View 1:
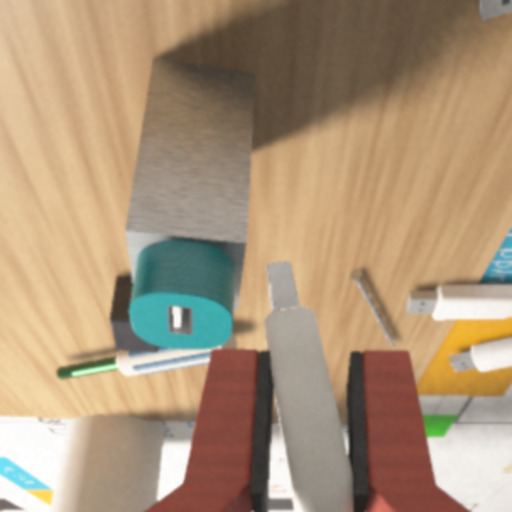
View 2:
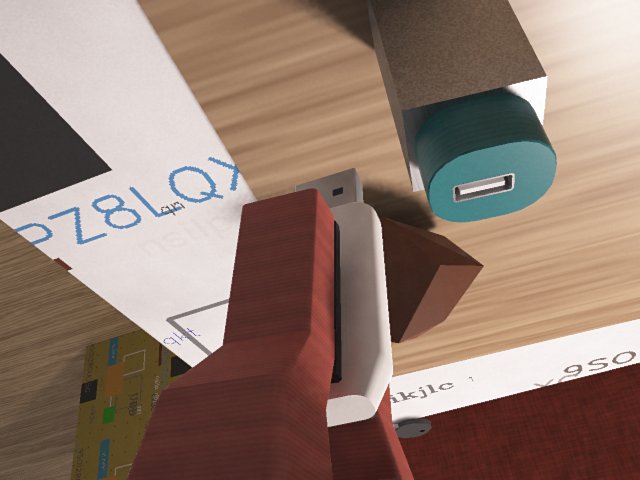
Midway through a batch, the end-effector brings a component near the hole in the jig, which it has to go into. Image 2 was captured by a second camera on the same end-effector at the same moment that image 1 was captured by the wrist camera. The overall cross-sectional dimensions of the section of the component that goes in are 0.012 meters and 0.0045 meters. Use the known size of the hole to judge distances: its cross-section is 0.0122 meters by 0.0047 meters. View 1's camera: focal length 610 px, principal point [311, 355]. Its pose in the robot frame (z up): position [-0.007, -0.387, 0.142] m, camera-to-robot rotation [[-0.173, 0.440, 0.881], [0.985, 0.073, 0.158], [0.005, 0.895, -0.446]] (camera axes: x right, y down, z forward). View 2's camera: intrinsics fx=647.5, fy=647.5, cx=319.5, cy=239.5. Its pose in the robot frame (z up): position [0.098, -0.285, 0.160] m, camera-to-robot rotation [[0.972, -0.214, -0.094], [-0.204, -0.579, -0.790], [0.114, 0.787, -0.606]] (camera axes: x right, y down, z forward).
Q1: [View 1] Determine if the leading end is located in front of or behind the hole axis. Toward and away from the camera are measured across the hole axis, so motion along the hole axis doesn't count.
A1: in front
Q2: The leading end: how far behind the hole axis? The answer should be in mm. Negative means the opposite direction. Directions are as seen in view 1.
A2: -30.7
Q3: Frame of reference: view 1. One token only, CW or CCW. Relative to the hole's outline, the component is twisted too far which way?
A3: CCW
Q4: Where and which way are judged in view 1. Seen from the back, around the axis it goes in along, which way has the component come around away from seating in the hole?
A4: Counterclockwise
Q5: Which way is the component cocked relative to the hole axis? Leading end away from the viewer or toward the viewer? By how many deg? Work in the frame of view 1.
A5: away, 5°
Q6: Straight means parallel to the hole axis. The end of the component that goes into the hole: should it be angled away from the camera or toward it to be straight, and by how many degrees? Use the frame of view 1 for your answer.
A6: Toward the camera, 5°
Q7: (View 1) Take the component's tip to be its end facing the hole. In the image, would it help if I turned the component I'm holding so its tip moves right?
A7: Yes
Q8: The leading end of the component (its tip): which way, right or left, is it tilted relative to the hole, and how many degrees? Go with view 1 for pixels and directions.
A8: Left, 10°
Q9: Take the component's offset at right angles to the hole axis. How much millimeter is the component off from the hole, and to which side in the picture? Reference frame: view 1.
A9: 20.1 mm to the right
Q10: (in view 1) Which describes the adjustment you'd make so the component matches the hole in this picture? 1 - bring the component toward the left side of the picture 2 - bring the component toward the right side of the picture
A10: 1
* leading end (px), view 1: [279, 281]
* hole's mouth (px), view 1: [180, 320]
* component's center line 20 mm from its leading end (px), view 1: [297, 372]
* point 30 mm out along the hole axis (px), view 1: [167, 443]
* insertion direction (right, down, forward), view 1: [-0.01, -0.90, 0.45]
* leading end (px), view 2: [328, 184]
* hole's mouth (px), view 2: [483, 187]
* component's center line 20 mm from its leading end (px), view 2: [328, 261]
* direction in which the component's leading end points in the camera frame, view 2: [0.01, -0.70, 0.72]
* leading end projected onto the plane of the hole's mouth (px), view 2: [324, 158]
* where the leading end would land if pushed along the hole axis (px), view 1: [280, 251]
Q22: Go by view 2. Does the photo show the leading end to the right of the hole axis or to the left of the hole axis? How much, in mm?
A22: left, 29.4 mm
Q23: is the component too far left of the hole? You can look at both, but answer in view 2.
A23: yes
